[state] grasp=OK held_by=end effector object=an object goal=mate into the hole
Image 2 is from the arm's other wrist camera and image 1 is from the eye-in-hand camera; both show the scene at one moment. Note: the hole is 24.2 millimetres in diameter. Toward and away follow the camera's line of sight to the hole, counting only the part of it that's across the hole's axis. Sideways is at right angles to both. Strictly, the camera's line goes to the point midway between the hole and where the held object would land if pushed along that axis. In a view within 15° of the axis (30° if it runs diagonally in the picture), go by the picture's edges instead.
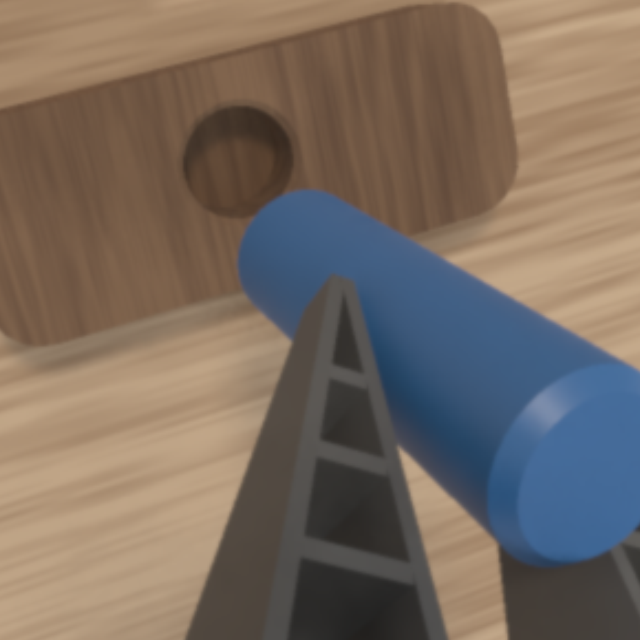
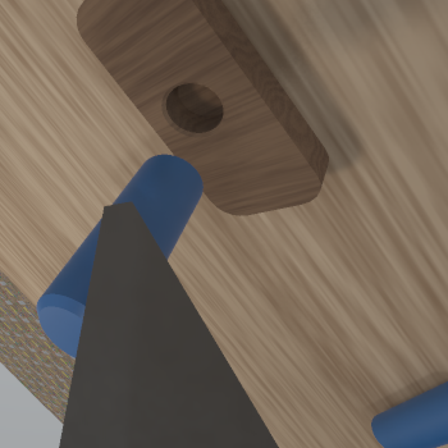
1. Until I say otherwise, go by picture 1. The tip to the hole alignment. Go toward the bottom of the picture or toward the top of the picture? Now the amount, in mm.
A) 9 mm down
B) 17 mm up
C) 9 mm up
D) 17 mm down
C
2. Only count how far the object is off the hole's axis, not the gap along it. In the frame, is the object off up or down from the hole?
down
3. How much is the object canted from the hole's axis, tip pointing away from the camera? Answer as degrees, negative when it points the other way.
-8
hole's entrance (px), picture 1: [240, 163]
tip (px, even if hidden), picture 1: [296, 251]
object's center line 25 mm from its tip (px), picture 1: [369, 306]
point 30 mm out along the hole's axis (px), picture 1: [283, 185]
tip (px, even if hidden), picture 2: [171, 179]
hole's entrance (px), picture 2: [192, 110]
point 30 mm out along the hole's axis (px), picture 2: [164, 152]
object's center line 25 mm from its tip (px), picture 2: [144, 221]
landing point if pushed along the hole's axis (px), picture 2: [214, 111]
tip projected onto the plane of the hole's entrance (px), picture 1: [229, 204]
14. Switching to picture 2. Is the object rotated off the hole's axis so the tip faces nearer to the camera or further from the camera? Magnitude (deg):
8° further
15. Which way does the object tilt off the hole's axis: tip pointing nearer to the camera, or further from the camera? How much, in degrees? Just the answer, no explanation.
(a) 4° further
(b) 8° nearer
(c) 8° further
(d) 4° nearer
c
